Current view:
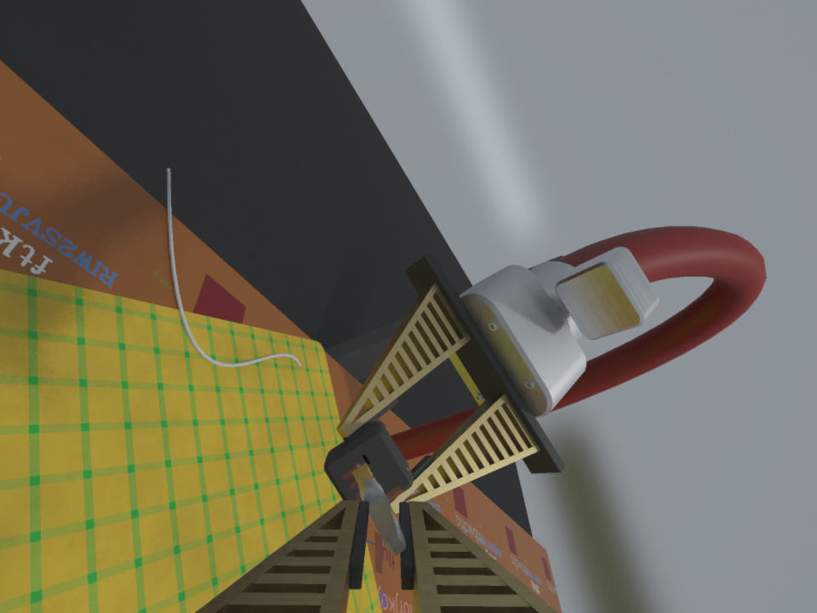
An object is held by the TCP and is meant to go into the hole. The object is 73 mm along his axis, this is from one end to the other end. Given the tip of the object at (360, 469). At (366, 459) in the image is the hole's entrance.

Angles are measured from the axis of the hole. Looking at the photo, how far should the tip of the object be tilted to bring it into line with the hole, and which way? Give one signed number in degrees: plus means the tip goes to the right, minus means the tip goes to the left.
7°

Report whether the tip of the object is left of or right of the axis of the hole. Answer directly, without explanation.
left

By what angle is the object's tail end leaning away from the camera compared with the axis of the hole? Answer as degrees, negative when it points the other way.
-6

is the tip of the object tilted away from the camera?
yes

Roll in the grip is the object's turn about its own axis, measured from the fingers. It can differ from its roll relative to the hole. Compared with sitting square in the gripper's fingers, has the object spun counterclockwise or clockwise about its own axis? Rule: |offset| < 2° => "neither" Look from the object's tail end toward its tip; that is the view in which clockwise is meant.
counterclockwise

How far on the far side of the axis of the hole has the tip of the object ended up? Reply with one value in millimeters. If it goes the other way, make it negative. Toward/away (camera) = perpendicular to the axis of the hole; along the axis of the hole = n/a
-2.3
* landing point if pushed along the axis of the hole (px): (361, 453)
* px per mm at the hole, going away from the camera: 2.6
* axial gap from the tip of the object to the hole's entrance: 19.9 mm
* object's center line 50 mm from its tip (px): (380, 511)
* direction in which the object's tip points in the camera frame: [-0.20, 0.13, 0.97]
